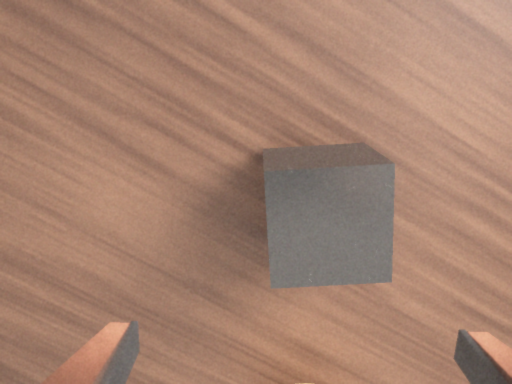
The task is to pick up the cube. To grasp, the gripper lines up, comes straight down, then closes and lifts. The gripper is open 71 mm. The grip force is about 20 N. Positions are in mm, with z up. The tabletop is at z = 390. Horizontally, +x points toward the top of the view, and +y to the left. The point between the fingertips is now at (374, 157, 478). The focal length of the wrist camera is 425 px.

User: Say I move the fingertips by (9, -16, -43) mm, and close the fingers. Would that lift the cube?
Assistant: No
